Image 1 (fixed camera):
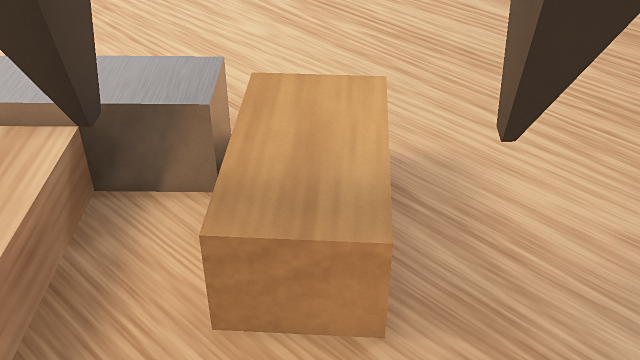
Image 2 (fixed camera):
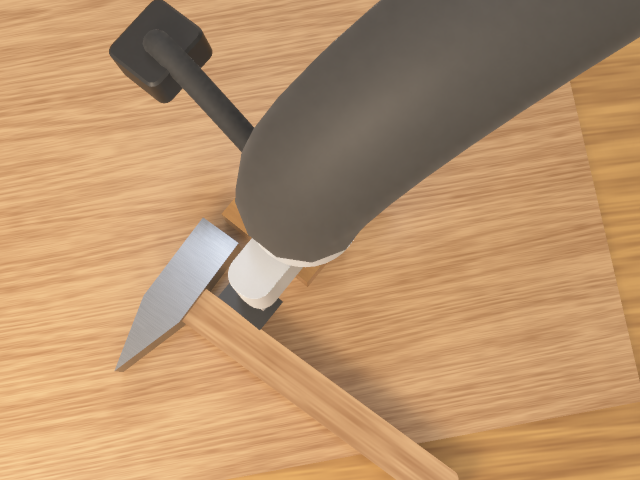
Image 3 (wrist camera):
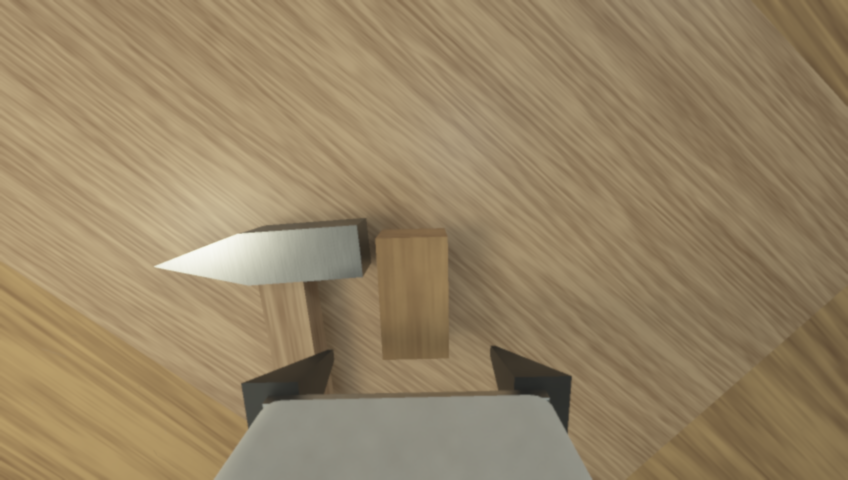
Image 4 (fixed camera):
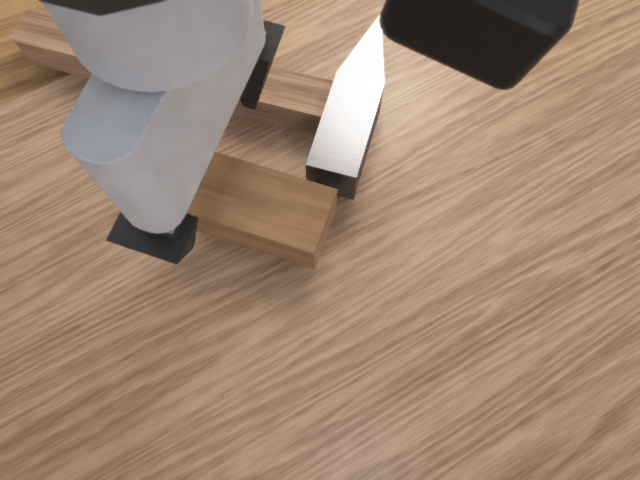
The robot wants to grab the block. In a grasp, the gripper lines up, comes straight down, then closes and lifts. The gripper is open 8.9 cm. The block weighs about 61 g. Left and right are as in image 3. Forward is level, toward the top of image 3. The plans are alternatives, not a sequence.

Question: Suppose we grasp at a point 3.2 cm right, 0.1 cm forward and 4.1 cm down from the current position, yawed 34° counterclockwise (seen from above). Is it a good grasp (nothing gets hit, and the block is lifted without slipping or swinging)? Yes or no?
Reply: No

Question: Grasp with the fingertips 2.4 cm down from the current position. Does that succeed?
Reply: Yes

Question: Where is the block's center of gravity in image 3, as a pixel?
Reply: (414, 291)

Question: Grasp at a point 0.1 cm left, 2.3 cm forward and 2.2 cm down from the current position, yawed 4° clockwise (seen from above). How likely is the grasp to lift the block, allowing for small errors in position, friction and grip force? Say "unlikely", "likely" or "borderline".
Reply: likely

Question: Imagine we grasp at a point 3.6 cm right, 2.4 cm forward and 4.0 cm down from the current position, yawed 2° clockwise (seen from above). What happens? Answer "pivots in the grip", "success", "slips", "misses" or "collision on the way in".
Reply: collision on the way in

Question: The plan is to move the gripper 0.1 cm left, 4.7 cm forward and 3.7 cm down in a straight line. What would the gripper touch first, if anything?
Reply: The hammer

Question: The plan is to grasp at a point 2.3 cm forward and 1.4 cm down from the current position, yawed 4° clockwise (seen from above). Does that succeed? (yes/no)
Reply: no

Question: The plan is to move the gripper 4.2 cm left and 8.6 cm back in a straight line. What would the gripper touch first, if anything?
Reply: Nothing

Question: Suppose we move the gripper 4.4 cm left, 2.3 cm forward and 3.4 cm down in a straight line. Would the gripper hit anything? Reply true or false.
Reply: true

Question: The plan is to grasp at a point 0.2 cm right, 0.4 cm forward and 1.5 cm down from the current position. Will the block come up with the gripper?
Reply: No.

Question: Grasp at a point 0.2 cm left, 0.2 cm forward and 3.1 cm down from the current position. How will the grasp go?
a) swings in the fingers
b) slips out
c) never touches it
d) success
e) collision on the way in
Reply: d
